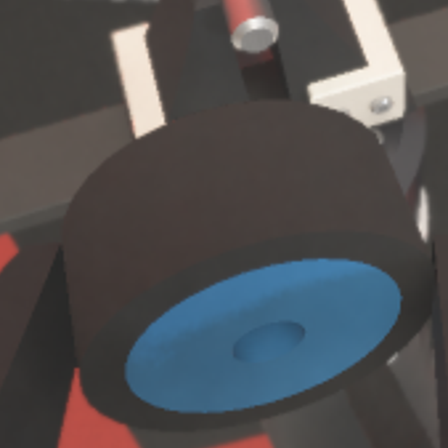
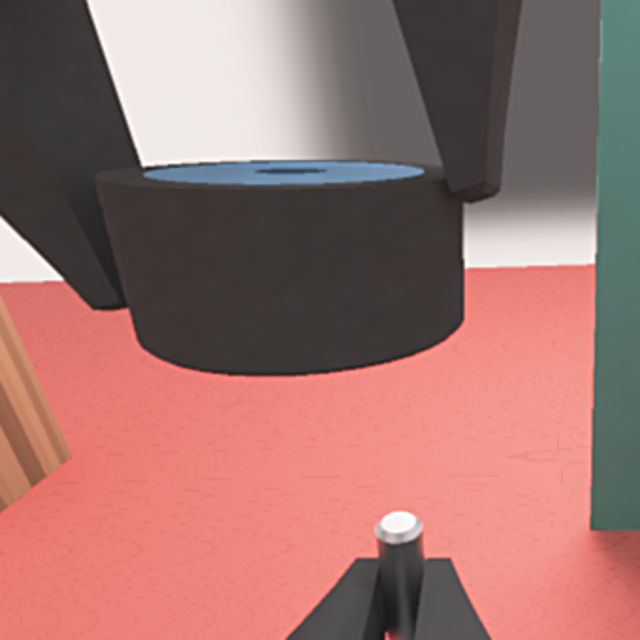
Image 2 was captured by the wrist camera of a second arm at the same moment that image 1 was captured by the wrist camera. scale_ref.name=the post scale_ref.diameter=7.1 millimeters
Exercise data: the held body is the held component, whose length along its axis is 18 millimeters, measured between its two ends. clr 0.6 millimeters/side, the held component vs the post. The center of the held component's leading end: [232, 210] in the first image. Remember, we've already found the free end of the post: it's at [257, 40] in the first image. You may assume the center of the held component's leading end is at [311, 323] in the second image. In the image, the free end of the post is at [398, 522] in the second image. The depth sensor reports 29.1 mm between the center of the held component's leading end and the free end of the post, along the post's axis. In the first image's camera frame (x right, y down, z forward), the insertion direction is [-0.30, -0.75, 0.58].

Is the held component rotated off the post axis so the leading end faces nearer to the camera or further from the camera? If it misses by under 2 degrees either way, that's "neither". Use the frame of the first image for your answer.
further

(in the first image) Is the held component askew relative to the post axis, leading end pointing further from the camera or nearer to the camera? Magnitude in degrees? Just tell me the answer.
further, 2.9 degrees

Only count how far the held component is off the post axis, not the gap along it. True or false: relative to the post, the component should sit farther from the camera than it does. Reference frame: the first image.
True

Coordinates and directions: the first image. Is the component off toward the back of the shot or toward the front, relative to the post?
Toward the front

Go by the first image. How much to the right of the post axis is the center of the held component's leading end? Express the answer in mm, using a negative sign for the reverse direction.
-9.5
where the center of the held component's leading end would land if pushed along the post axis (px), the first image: [187, 40]
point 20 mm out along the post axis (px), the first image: [292, 147]
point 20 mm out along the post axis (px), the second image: [385, 400]
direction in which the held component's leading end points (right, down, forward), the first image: [-0.31, -0.72, 0.62]
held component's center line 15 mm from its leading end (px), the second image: [295, 199]
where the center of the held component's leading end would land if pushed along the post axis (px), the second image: [339, 505]
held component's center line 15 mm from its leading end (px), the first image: [262, 317]

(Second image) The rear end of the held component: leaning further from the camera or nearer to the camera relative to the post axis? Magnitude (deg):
further, 2.6 degrees

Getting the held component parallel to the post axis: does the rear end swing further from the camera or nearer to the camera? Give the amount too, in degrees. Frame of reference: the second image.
nearer, 2.6 degrees

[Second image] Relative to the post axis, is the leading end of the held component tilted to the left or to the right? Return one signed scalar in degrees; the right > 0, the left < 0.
-1.3
